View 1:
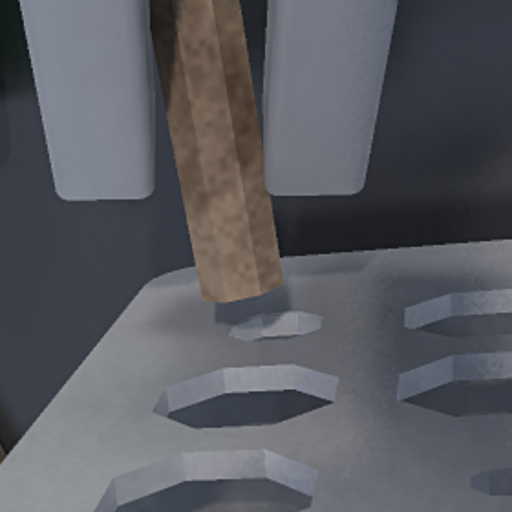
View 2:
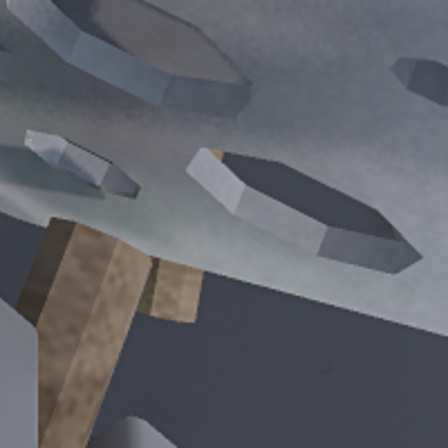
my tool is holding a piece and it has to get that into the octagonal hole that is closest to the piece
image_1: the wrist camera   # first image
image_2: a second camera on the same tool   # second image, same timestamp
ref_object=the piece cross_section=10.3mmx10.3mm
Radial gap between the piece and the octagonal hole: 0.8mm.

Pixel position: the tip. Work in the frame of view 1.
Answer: (242, 289)
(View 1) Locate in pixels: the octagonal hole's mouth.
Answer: (274, 325)
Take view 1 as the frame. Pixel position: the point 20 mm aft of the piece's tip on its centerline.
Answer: (212, 115)
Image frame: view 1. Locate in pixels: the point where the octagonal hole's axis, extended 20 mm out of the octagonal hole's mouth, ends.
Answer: (263, 159)
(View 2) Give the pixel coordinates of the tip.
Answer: (102, 240)
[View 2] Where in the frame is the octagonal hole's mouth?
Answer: (81, 164)
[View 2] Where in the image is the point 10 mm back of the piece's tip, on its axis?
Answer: (63, 341)
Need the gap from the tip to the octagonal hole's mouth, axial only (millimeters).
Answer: 5.9
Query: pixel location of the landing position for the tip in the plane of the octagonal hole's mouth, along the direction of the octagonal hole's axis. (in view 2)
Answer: (126, 186)
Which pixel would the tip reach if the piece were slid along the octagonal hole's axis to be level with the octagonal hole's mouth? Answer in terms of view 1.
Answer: (246, 336)
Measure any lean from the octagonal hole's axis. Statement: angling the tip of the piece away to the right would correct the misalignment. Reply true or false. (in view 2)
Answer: true
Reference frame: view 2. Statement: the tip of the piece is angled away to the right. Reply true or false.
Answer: false
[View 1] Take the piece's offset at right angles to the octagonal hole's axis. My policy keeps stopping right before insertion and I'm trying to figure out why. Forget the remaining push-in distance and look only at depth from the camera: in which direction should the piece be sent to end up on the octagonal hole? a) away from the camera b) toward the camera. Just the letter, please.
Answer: a
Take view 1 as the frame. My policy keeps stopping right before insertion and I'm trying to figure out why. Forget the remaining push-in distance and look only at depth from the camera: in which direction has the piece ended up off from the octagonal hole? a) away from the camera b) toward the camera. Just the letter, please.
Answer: b
